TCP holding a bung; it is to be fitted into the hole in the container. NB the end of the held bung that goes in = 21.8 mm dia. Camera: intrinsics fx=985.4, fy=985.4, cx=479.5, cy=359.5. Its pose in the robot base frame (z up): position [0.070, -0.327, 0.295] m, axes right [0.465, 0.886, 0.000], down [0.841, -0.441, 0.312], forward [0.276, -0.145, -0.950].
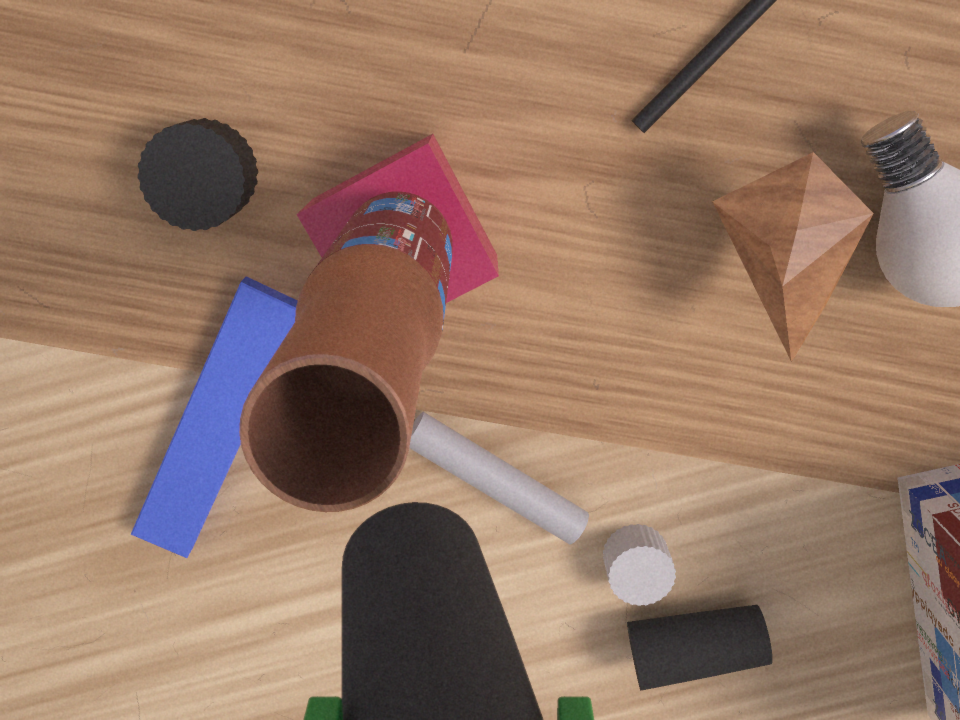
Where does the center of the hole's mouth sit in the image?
(324, 436)
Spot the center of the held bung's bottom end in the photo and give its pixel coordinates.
(411, 562)
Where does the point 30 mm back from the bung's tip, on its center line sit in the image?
(437, 707)
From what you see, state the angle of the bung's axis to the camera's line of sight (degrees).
34°
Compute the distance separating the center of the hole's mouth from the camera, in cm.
14.8 cm
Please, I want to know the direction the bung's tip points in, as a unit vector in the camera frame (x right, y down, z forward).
[-0.16, -0.38, 0.91]
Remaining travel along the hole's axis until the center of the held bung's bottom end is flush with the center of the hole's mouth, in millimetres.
8.5 mm
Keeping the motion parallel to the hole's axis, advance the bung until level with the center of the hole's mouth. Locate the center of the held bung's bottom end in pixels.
(415, 534)
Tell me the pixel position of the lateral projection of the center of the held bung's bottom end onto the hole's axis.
(315, 459)
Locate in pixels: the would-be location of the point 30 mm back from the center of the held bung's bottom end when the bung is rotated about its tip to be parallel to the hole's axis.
(394, 694)
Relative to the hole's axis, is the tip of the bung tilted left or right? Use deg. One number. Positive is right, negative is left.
-10
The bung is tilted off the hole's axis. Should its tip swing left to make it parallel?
no
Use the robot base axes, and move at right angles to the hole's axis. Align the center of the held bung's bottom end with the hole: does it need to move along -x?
yes
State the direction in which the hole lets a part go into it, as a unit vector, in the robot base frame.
[0.00, 0.00, -1.00]
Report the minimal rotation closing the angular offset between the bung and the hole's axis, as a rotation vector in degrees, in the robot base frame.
[6, -8, 0]
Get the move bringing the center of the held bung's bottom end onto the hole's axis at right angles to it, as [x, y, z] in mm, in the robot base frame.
[-20.4, -4.1, 0.0]
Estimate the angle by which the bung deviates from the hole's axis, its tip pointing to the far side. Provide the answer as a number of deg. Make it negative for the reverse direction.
-2
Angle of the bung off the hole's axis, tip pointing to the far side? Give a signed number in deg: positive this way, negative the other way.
-2
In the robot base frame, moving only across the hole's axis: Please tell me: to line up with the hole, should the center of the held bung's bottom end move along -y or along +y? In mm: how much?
-y, 4.1 mm
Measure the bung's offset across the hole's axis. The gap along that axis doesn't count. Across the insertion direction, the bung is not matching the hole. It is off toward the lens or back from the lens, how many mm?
Back from the lens, 12.4 mm.
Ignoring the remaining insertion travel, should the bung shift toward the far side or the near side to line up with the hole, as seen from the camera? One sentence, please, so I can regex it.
It should shift toward the near side.
